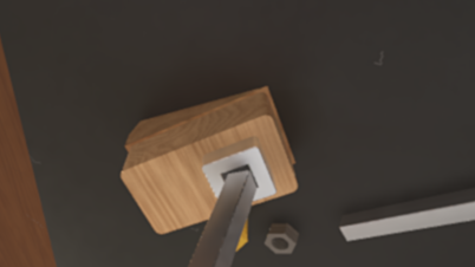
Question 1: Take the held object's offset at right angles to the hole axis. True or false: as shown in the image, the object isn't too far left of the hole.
True

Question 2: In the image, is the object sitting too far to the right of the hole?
Yes

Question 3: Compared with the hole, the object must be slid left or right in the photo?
Left

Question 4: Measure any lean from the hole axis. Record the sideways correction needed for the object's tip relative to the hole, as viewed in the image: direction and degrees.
Left, 15°

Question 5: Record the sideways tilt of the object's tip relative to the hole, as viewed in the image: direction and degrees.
Right, 15°

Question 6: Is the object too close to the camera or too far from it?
Too close

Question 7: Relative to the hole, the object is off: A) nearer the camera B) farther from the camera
A

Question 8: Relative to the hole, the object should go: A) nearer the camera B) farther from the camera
B

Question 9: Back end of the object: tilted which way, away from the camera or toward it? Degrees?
Away from the camera, 4°

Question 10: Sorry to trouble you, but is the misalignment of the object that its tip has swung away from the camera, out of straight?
No
